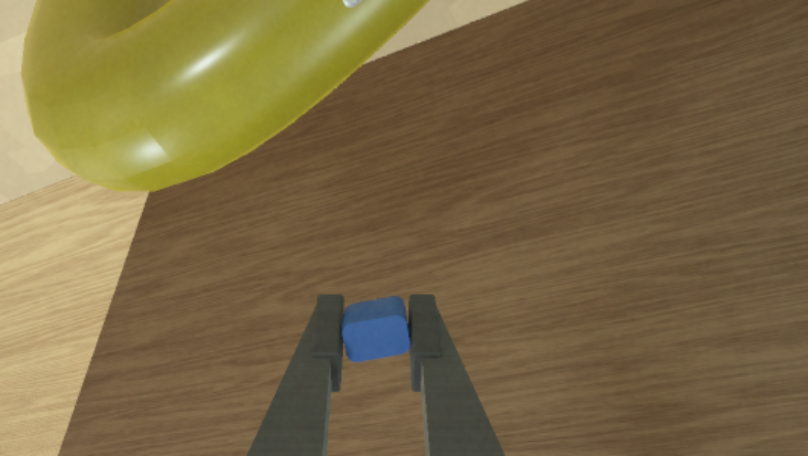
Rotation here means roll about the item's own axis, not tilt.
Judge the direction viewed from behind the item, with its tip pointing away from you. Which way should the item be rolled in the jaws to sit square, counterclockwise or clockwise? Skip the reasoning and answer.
Clockwise

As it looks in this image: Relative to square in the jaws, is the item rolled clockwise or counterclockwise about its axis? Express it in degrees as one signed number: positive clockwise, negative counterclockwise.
-11

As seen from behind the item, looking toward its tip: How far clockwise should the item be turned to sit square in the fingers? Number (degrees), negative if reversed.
11
